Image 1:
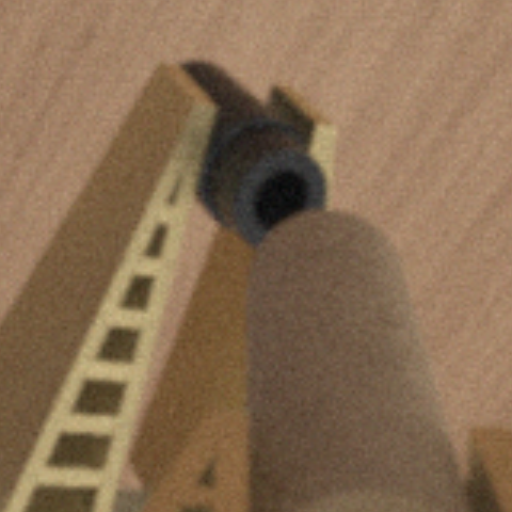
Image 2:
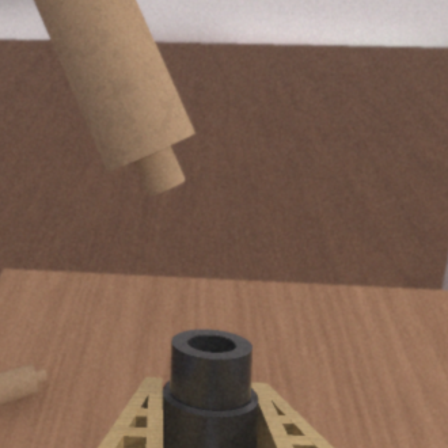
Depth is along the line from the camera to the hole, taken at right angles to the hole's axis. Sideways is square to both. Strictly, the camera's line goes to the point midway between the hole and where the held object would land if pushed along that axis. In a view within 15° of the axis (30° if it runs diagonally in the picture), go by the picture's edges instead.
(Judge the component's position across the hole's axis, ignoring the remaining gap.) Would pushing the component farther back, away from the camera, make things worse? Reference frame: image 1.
No
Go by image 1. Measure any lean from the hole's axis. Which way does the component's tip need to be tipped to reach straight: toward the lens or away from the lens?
Toward the lens, by 23°.
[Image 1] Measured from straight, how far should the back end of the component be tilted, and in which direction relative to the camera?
23°, away from the camera
